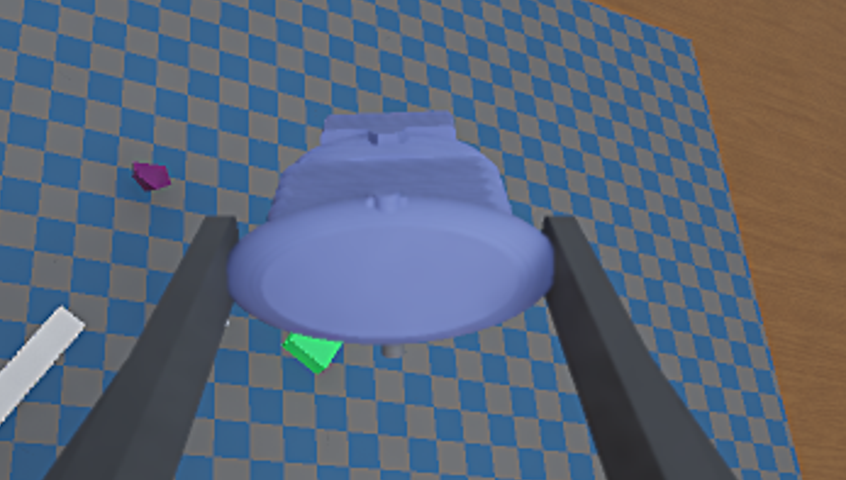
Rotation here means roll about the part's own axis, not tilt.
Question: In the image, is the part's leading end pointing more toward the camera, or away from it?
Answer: Away
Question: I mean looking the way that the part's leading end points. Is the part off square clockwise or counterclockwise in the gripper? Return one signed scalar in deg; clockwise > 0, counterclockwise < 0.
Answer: -2
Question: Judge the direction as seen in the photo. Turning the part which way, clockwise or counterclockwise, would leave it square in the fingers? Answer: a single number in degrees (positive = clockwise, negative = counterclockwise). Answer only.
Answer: 2
